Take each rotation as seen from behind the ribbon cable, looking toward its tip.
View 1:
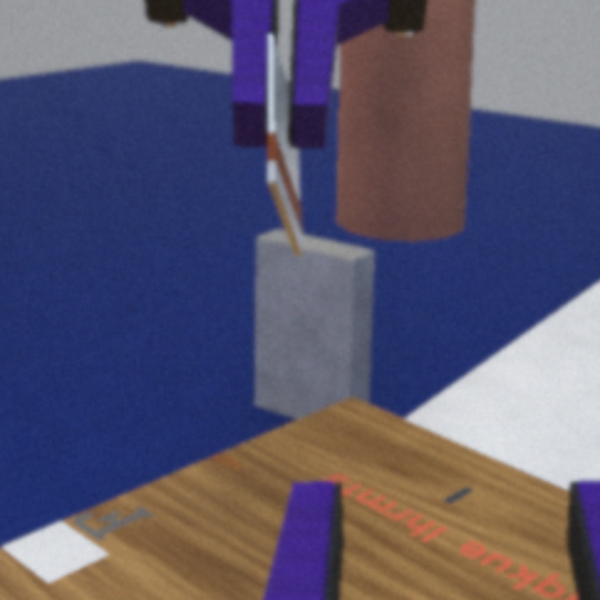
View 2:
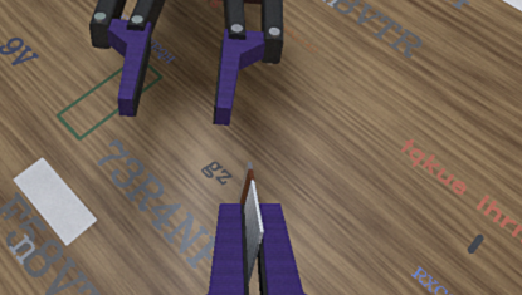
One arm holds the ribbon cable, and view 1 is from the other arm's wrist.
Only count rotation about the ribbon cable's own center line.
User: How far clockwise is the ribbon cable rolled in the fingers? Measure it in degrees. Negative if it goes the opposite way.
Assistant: 13
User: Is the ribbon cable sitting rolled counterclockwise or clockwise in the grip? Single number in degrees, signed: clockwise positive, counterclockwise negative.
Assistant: 13
